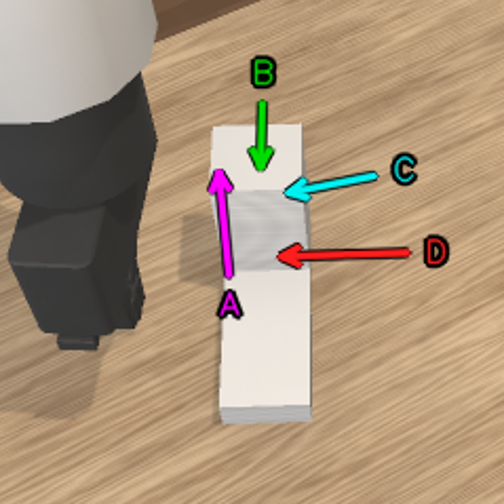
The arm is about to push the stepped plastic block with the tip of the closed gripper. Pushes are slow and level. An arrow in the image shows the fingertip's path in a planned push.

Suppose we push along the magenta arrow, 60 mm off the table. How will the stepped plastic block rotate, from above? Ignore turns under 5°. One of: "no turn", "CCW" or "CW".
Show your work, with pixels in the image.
The push goes from (229, 275) to (219, 172).
In the image, it goes mostly up.
The center of mass is at (265, 248). Projected to the push's height, it's at (256, 192).
The push's line passes left of the center of mass.
Pushing up, left of the center of mass, turns it clockwise.
Answer: CW
